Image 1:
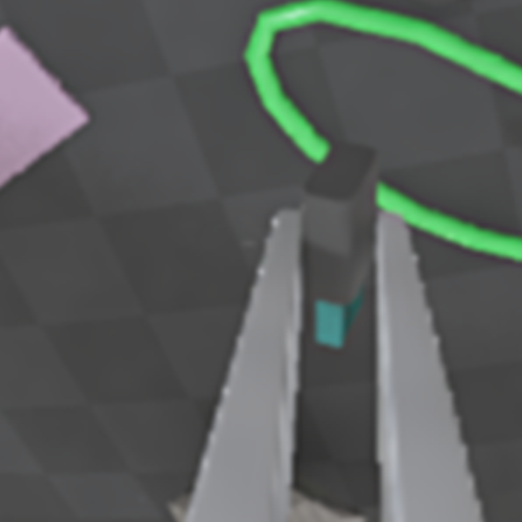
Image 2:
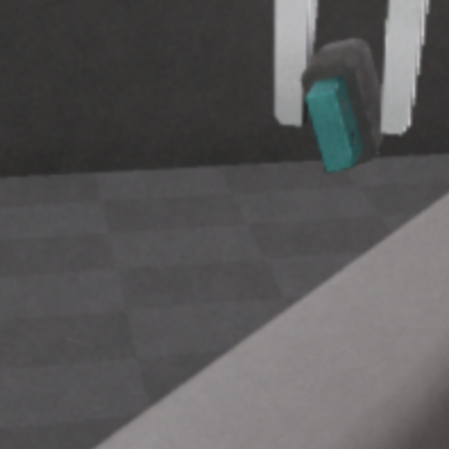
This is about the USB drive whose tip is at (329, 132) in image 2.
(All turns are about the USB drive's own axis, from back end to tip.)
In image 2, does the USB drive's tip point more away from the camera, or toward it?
Toward
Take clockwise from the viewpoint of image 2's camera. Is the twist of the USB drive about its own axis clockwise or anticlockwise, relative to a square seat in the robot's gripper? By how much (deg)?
18.8° anticlockwise
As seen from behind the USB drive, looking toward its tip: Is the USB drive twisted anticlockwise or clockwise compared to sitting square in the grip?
Clockwise
